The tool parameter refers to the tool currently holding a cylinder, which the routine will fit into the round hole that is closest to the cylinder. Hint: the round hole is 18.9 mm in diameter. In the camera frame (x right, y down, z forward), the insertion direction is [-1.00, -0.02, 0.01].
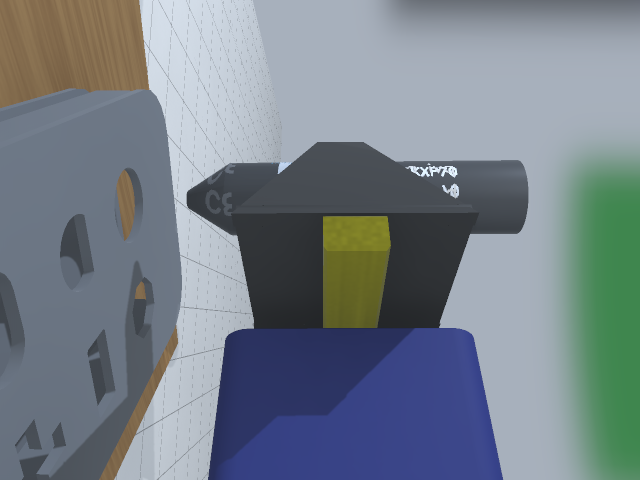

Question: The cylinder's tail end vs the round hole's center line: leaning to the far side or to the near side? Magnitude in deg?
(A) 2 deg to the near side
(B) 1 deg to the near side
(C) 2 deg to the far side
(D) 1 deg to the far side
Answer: A
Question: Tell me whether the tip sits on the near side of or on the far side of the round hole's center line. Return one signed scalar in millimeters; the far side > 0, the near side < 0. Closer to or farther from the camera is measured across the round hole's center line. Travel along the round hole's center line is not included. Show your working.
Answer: Tip at [189, 199], round hole at [129, 205]
Gap along the axis ≈ 14.3 mm
Pushed straight in, it lands at [133, 198]
Its miss has a component of 3.3 px to the far side
Scale that way ≈ 1.48 px/mm
Offset = 3.3 / 1.48 = 2.2 mm
Answer: 2.2
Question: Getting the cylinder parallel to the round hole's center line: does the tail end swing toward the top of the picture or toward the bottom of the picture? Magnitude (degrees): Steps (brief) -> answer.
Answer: Tip at [189, 199]
50 mm back along its center line: [385, 198]
If it were straight, that would be at [385, 202]
The difference has a component of 4.6 px toward the top of the picture
At about 3.97 px/mm, that's 4.6 / 3.97 = 1.2 mm
Its tail end leans asin(1.2 / 50) = 1° that way, so its tip points toward the bottom of the picture
Answer: down, 1 deg
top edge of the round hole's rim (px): [129, 167]
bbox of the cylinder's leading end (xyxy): [186, 190, 191, 208]
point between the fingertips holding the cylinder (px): [338, 188]
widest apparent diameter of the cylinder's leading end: 18 px
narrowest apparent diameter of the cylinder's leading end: 5 px
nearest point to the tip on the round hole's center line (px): [186, 206]
